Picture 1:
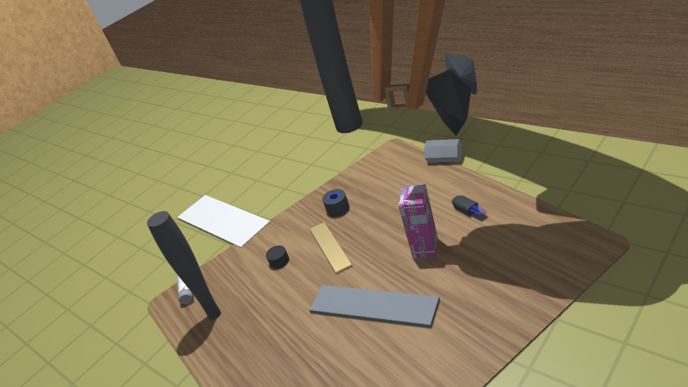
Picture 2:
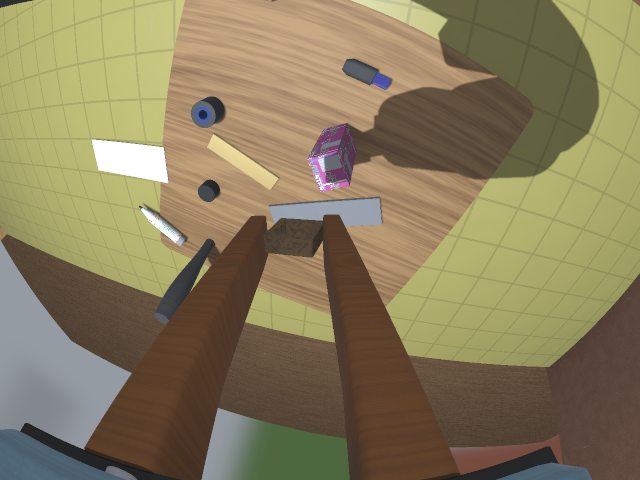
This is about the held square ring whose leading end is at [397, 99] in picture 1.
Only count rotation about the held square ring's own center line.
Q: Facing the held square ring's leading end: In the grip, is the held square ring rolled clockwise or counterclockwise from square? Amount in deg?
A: counterclockwise, 16°

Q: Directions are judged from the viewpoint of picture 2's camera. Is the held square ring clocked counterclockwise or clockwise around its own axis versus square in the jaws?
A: clockwise

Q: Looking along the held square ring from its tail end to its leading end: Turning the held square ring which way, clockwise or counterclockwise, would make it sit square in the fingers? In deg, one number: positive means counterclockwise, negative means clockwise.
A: 16

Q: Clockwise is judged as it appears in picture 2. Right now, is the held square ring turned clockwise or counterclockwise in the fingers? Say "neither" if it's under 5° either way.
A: clockwise

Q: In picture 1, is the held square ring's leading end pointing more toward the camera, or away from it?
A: toward
